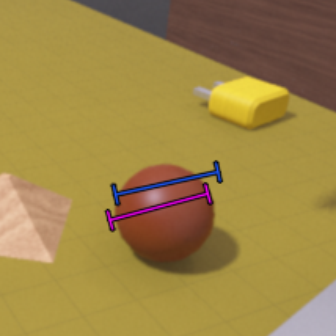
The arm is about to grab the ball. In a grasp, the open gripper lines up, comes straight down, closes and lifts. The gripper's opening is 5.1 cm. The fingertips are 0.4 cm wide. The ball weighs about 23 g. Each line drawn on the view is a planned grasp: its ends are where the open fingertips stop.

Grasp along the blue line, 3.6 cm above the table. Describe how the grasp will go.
It slips out of the fingers as they lift.
